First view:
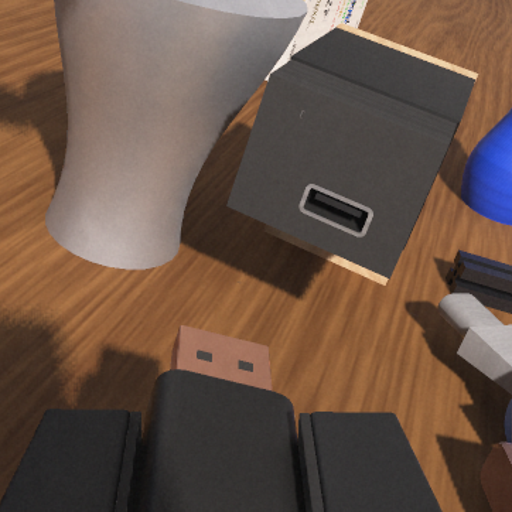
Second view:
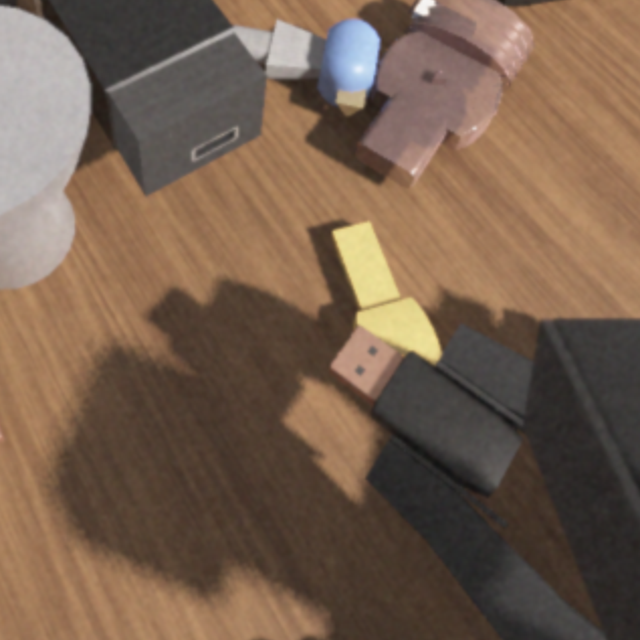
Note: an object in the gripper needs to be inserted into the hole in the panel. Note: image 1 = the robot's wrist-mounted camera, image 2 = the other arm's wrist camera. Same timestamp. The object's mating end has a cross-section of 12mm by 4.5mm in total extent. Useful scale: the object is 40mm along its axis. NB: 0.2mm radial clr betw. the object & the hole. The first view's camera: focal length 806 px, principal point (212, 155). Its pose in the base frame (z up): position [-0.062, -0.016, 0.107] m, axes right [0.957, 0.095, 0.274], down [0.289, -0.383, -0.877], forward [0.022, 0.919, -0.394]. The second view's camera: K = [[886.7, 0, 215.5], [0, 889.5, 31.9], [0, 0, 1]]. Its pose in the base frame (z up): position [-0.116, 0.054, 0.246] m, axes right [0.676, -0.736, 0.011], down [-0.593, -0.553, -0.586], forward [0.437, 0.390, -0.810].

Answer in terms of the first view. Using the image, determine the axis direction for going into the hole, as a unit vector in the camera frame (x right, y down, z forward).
[0.36, -0.29, 0.89]

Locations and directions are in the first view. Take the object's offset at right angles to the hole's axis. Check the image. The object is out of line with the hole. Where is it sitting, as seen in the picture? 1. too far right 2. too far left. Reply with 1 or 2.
2

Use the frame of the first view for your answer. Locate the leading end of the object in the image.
(220, 348)

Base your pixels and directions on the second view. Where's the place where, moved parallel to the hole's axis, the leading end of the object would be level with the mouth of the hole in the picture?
(207, 144)

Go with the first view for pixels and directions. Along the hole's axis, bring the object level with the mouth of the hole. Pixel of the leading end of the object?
(327, 196)

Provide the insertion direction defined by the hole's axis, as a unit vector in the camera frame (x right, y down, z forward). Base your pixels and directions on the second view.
[-0.51, -0.70, 0.50]

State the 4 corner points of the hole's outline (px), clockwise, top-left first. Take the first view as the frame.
(310, 187), (369, 212), (360, 233), (302, 208)

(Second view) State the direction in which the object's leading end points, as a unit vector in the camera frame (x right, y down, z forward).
[-0.78, -0.48, 0.39]

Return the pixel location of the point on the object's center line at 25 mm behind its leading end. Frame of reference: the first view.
(219, 493)

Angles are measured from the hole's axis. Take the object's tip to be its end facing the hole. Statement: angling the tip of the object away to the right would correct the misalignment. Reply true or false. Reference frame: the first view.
true

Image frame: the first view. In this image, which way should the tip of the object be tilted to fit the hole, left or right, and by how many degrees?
Right, 20 degrees

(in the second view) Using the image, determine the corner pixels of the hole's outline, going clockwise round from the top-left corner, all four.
(194, 150), (235, 128), (235, 137), (194, 159)

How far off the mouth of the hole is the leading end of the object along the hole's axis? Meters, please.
0.060 m

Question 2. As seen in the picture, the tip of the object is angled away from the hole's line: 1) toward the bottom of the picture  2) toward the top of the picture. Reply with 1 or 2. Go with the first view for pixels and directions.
2

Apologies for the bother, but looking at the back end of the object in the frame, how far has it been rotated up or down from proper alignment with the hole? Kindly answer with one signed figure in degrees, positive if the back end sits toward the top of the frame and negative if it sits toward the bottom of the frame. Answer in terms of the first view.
-4°

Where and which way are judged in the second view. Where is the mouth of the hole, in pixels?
(215, 143)

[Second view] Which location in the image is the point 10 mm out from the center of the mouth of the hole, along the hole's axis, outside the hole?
(235, 173)

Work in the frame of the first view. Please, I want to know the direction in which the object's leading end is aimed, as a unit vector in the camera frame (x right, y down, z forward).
[0.01, -0.37, 0.93]

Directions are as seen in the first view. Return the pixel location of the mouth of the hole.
(335, 210)

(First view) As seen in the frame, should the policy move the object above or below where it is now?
Below

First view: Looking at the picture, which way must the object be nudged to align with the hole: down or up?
Down

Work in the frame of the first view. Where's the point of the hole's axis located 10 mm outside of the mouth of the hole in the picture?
(323, 229)

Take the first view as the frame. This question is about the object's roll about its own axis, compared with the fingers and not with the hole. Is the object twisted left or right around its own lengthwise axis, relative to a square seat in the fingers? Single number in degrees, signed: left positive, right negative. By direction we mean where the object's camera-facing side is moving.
-16

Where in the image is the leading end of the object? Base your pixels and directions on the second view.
(343, 347)

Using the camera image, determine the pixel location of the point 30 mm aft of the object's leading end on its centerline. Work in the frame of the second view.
(462, 436)
